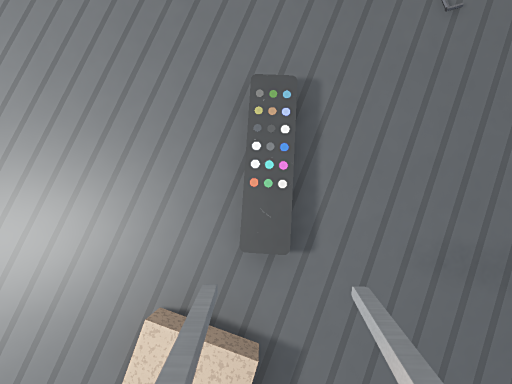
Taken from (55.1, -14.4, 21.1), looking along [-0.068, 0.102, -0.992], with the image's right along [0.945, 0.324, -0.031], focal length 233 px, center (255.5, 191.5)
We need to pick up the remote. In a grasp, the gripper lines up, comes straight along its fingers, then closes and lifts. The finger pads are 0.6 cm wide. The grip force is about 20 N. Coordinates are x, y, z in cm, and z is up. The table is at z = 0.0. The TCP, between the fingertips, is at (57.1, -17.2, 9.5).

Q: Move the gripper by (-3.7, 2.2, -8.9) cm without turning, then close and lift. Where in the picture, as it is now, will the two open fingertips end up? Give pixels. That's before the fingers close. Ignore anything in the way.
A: (206, 220) and (279, 221)

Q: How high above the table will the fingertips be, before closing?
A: 0.6 cm

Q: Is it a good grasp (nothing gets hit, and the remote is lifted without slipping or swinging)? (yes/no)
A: no
